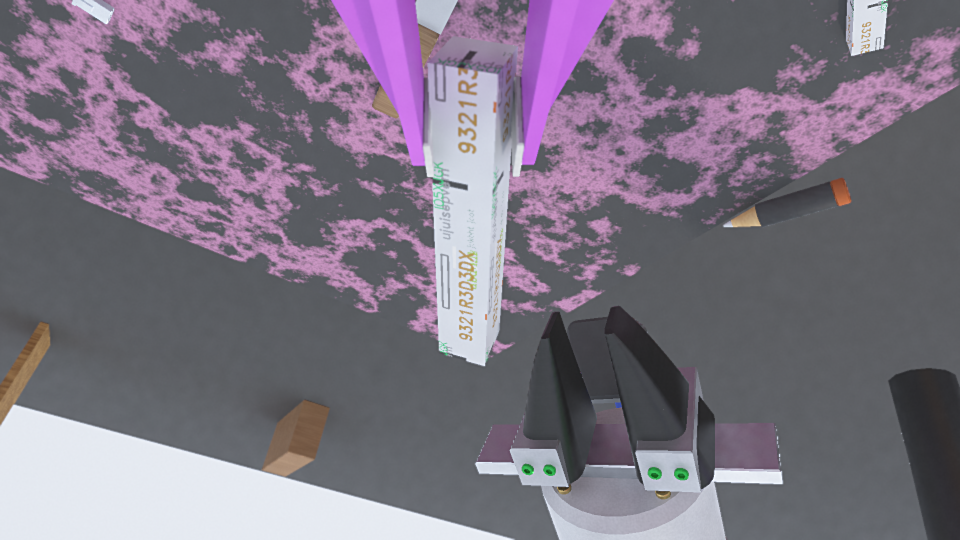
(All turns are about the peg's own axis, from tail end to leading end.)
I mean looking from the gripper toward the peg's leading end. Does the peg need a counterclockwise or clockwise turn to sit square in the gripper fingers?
counterclockwise
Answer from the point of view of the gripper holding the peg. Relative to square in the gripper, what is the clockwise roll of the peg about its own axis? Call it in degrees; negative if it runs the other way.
+20
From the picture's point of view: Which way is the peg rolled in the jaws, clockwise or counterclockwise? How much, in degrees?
20° clockwise
